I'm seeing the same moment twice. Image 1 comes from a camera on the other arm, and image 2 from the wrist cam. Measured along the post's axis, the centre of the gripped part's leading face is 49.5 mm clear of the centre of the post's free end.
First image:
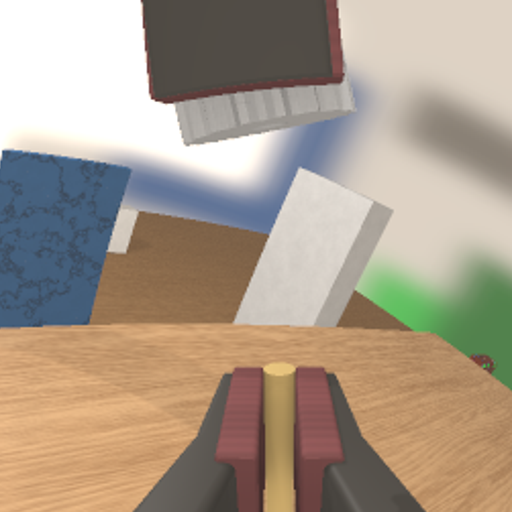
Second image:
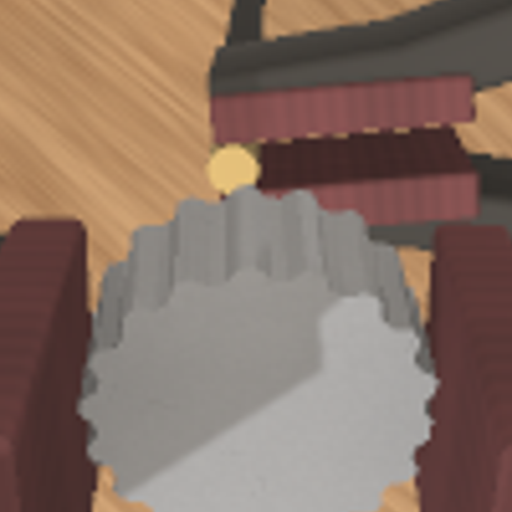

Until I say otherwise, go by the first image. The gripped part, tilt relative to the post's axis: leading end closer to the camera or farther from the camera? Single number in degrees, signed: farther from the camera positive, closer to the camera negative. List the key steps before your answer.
Leading end at [269, 126]
10 mm back along its center line: [257, 75]
If it were straight, that would be at [269, 74]
The difference has a component of 0.1 px closer to the camera
At about 1.05 px/mm, that's 0.1 / 1.05 = 0.1 mm
Its back end leans asin(0.1 / 10) = 1° that way, so its leading end points farther from the camera
Answer: 1
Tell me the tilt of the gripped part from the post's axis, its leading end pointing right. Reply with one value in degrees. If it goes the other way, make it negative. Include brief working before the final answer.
Leading end at [269, 126]
10 mm back along its center line: [257, 75]
If it were straight, that would be at [269, 74]
The difference has a component of 11.6 px left
At about 5.75 px/mm, that's 11.6 / 5.75 = 2.0 mm
Its back end leans asin(2.0 / 10) = 12° that way, so its leading end points right
Answer: 12
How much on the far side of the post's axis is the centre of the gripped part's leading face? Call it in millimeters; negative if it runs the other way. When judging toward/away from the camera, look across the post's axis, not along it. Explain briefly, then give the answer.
The first image: leading end at [269, 126], post at [279, 368]
The second image: leading end at [255, 329], post at [232, 170]
Let g be the gap along the axis, d the offset away from the first image's camera, and s the offset to the right in the first image
s ≈ -1.7 mm
In the first image it looks 43.6 mm out along the axis: 0.91 g + 0.42 d = 43.6
In the second image it looks 3.5 mm across the axis (right is positive): -0.98 d - 0.21 s = 3.5
Solving: g = 49.4 mm, d = -3.2 mm
Answer: -3.2
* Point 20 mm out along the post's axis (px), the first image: [279, 277]
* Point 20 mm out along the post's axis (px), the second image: [228, 217]
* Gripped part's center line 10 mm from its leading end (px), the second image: [258, 394]
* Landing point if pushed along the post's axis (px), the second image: [258, 180]
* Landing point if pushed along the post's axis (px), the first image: [271, 375]
